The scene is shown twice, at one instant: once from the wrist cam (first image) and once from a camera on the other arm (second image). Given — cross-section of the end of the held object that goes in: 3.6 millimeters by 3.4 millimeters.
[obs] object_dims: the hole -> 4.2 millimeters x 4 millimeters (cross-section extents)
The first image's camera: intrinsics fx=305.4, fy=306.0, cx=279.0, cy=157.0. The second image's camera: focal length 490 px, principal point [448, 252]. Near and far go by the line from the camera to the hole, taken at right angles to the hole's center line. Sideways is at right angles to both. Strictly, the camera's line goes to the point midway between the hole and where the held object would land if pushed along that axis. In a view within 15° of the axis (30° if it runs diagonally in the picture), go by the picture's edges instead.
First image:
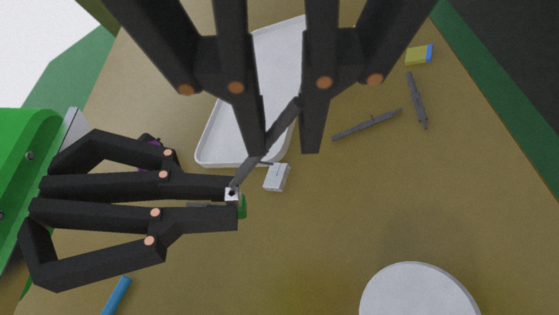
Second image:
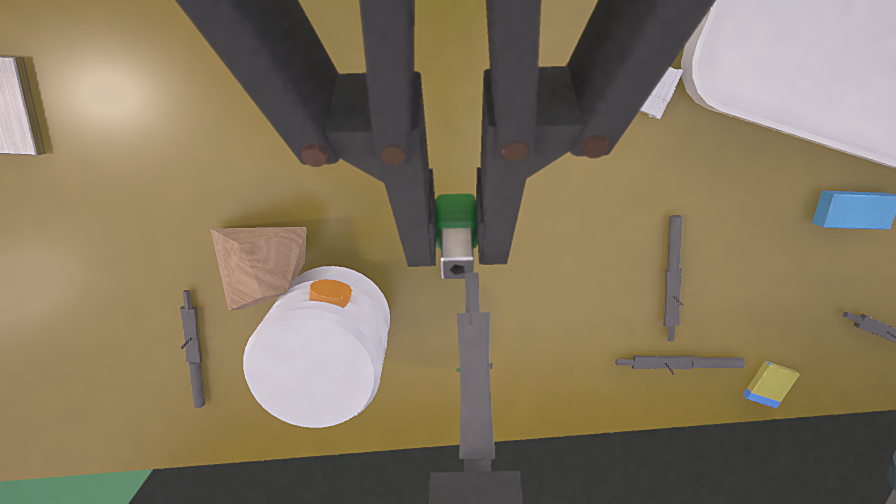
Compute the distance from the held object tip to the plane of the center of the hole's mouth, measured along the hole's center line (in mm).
1
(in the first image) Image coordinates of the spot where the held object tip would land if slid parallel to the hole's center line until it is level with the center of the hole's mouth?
[232, 187]
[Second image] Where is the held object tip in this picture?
[472, 273]
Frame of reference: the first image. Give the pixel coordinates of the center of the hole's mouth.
[231, 193]
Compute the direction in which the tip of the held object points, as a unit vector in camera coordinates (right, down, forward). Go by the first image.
[-0.47, 0.51, 0.72]
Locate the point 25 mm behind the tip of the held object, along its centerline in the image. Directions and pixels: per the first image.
[249, 163]
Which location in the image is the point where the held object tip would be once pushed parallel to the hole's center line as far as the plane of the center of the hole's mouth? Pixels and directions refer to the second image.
[472, 269]
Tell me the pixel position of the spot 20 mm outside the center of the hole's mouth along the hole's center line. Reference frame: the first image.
[224, 174]
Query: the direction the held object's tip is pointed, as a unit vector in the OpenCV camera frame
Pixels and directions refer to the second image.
[-0.01, -0.97, 0.23]
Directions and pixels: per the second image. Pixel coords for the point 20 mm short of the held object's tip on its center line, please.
[474, 355]
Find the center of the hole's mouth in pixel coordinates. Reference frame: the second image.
[457, 269]
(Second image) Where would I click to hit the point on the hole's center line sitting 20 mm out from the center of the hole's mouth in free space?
[459, 336]
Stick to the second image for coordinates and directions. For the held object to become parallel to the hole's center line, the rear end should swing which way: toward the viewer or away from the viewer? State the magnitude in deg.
30° toward
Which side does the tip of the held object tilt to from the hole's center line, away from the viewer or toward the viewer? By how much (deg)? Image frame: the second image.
30° toward
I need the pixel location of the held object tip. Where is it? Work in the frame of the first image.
[231, 186]
